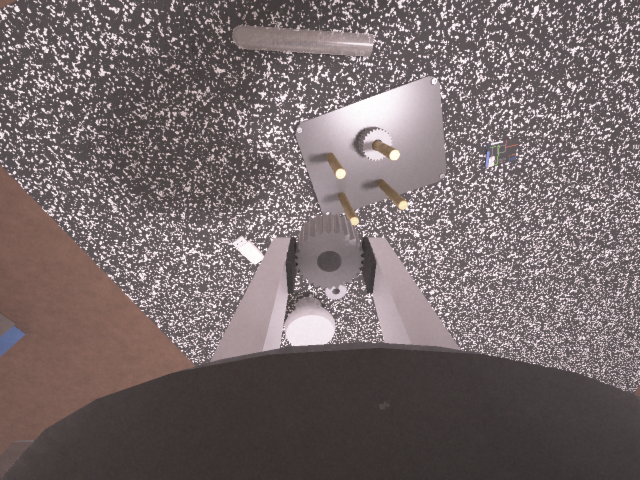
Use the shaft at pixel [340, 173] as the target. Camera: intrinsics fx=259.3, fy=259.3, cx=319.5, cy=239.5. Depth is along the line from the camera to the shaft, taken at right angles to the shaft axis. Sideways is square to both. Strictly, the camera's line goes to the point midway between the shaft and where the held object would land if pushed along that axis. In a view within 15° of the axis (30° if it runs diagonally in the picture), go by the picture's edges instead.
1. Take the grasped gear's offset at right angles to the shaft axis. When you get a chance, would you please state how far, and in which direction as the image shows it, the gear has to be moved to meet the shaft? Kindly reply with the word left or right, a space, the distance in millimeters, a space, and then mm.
right 21 mm

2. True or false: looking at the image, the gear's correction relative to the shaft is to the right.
True

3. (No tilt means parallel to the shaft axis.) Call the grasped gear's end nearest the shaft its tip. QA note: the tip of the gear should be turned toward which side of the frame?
Left
